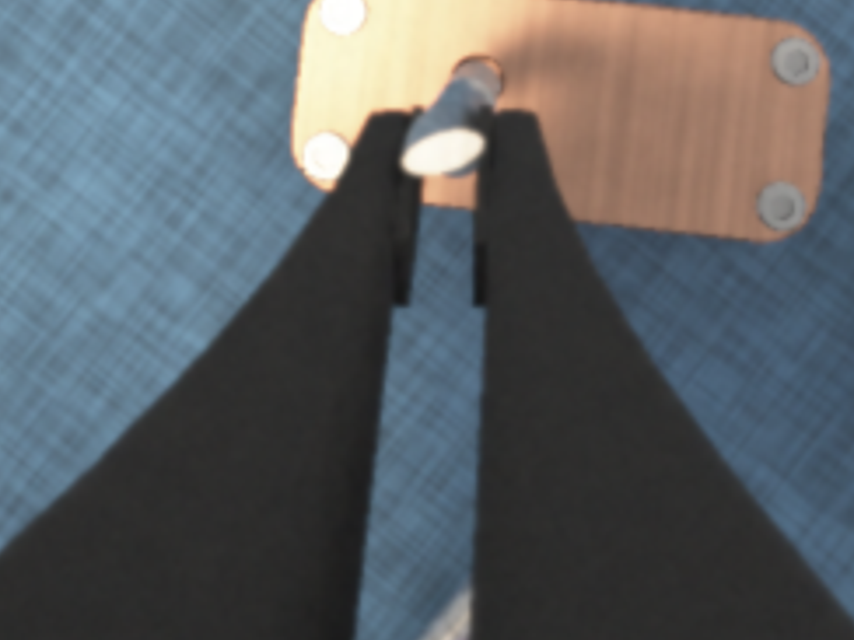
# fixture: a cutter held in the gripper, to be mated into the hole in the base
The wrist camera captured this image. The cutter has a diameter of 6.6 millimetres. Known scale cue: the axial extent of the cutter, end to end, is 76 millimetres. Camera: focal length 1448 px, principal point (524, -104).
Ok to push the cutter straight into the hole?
Yes. It's lined up and straight, so push it straight in.
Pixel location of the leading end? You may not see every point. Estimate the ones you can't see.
(475, 85)
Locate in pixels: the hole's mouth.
(476, 82)
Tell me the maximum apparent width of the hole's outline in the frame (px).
53 px
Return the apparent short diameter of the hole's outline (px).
52 px
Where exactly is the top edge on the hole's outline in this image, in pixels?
(476, 56)
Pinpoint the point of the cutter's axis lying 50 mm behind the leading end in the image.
(458, 121)
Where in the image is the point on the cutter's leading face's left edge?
(455, 85)
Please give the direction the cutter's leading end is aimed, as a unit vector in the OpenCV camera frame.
[0.00, 0.06, 1.00]
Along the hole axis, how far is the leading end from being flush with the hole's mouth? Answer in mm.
Can't tell exactly from nearly end-on: roughly 0 to 11 mm. A side view would help.
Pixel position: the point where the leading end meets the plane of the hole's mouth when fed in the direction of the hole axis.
(477, 82)
